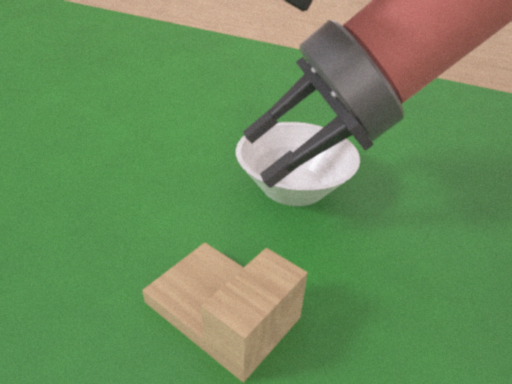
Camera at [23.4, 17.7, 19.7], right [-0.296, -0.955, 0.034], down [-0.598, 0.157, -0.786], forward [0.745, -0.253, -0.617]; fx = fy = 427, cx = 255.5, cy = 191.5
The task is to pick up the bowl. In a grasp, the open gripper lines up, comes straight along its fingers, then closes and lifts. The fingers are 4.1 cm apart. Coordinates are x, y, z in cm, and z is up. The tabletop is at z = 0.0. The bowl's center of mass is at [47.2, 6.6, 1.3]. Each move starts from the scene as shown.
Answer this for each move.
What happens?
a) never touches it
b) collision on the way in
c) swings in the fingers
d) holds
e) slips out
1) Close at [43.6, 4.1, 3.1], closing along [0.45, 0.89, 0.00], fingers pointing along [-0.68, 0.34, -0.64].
e
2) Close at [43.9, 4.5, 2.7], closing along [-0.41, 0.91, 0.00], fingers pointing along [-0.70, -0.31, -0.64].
b
